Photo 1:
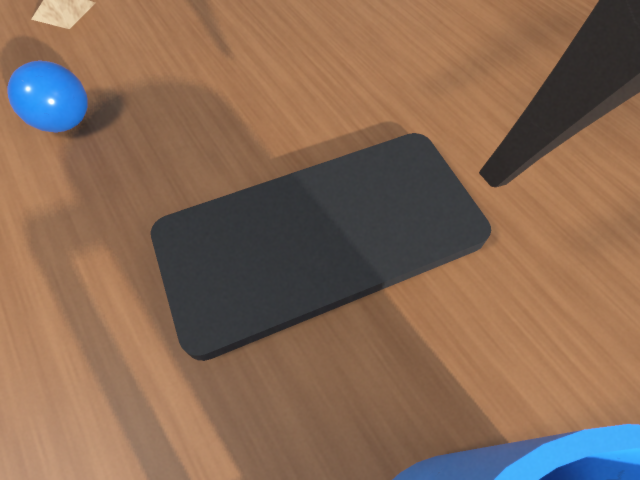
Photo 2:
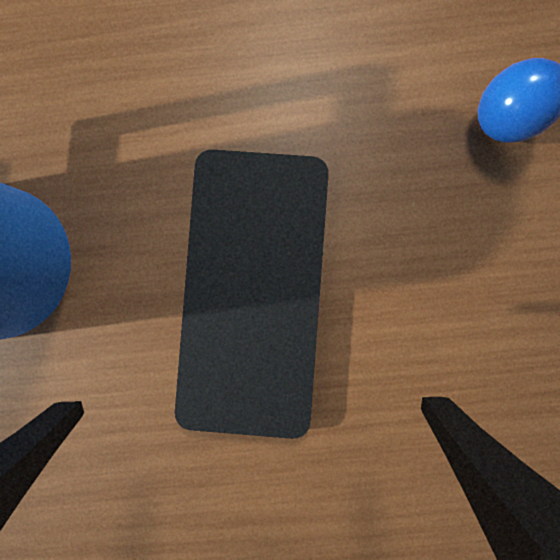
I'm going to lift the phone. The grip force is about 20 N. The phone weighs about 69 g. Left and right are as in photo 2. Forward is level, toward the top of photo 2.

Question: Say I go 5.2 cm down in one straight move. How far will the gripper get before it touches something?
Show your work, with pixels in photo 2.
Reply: Path of the gripper's tip: (250, 404) to (263, 360)
Height above the table: 7.8 cm to 2.6 cm
Nothing is in the way.
Answer: All the way
